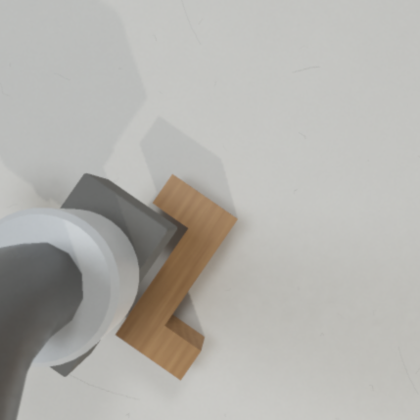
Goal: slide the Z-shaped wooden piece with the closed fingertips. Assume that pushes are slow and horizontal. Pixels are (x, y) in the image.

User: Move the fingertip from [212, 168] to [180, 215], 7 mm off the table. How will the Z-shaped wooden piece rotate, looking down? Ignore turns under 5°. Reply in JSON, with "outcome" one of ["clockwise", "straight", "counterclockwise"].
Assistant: {"outcome": "counterclockwise"}
